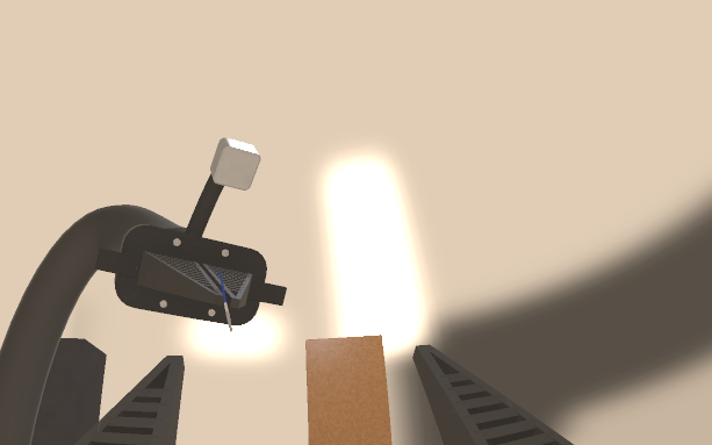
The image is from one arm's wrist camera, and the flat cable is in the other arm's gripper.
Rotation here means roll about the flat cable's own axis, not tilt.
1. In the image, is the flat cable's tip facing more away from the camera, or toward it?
Toward

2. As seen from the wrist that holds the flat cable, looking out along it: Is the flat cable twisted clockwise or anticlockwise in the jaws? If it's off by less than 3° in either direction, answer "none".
Clockwise
